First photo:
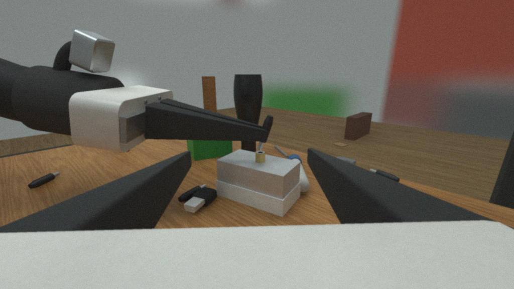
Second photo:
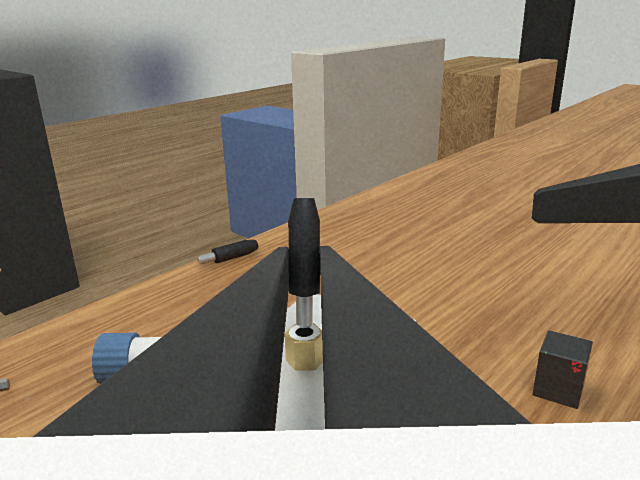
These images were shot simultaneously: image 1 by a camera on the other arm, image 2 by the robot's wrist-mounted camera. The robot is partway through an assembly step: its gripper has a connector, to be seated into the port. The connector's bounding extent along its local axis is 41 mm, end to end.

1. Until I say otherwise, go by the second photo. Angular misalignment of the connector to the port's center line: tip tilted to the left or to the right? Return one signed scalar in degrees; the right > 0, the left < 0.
-2
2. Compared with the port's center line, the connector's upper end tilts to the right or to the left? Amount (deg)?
2° right
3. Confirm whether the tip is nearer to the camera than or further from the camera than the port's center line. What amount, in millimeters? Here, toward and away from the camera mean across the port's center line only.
1.5 mm nearer
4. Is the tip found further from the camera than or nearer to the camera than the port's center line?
Nearer
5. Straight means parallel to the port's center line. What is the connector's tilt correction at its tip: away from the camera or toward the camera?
The tip needs 17° away from the camera.
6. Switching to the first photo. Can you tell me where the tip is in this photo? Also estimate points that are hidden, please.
[259, 149]
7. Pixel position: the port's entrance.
[260, 152]
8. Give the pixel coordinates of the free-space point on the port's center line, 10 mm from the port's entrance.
[260, 143]
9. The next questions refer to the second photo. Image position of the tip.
[304, 326]
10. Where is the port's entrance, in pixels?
[304, 331]
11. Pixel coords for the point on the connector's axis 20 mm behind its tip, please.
[304, 264]
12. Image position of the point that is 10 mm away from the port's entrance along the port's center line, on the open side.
[303, 305]
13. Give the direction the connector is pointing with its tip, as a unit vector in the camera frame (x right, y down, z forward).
[0.00, 0.99, 0.11]
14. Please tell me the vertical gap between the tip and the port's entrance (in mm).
3.1
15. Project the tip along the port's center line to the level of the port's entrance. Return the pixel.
[304, 334]
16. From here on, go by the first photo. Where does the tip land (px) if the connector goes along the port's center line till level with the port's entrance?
[259, 152]
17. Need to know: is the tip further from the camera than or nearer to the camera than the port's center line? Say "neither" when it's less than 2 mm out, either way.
neither
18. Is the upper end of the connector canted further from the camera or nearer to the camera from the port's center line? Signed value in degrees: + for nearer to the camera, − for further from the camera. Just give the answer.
1
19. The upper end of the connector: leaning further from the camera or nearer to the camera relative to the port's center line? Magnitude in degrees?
1° nearer
